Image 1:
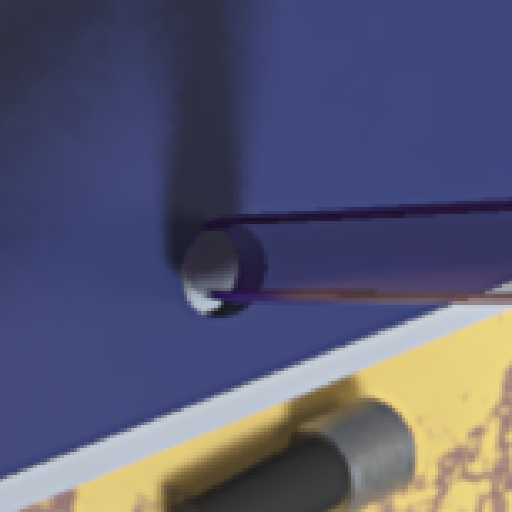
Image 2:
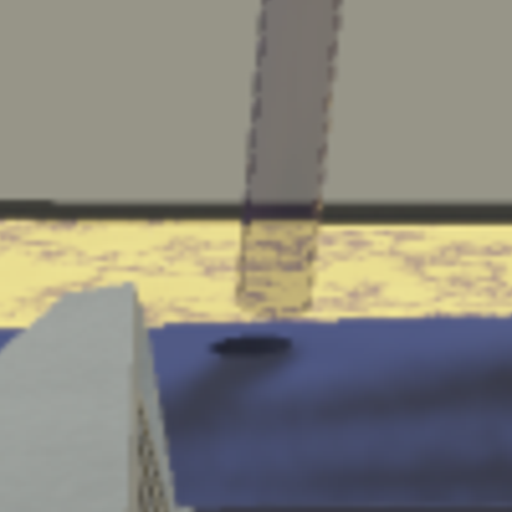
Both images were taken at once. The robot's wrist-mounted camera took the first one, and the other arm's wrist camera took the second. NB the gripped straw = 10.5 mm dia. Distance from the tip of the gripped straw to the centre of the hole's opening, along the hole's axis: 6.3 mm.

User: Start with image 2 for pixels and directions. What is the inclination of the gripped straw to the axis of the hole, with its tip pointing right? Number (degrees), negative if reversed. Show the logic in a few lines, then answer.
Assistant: Tip at (273, 305)
30 mm back along its center line: (292, 93)
If it were straight, that would be at (259, 88)
The difference has a component of 32.5 px right
At about 7.51 px/mm, that's 32.5 / 7.51 = 4.3 mm
Its rear end leans asin(4.3 / 30) = 8° that way, so its tip points left
=> -8
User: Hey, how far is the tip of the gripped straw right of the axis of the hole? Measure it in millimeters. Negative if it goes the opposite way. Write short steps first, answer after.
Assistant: Tip at (273, 305), hole at (250, 345)
Gap along the axis ≈ 6.3 mm
Pushed straight in, it lands at (275, 349)
Its miss has a component of 24.9 px right
Scale that way ≈ 7.19 px/mm
Offset = 24.9 / 7.19 = 3.5 mm
=> 3.5
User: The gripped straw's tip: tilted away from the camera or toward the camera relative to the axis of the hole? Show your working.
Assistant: If it were straight, the gripped straw would be seen about 77° from end-on
It's seen about 70° from end-on
Its rear end leans 77 - 70 = 7° toward the camera, so its tip points away from the camera
=> away
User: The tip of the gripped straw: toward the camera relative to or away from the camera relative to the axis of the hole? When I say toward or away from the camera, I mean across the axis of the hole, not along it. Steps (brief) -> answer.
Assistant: Image 2: tip at (273, 305), hole at (250, 345)
Image 1: tip at (227, 258), hole at (225, 270)
Let g be the gap along the axis, d the offset away from image 2's camera, and s the offset to the right in image 2
s ≈ 3.5 mm
In image 2 it looks 5.3 mm out along the axis: 0.97 g + 0.24 d = 5.3
In image 1 it looks -1.4 mm across the axis (down is positive): 0.88 d + 0.47 s = -1.4
Solving: g = 6.3 mm, d = -3.5 mm
=> toward
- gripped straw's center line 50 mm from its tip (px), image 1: (468, 252)
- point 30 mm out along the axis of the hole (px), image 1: (395, 283)
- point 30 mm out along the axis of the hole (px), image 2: (236, 133)
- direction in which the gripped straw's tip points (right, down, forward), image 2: [-0.06, 0.94, 0.35]
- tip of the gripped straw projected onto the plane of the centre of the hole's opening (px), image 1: (193, 256)
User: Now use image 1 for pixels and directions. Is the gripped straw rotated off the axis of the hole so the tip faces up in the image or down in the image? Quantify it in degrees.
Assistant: down, 3 degrees
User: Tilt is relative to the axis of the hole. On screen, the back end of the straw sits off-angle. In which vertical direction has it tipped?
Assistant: Up
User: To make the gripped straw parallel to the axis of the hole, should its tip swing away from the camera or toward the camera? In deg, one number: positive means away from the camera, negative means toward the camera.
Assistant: -11
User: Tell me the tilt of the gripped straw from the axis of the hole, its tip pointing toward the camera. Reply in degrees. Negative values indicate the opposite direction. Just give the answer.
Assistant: -11
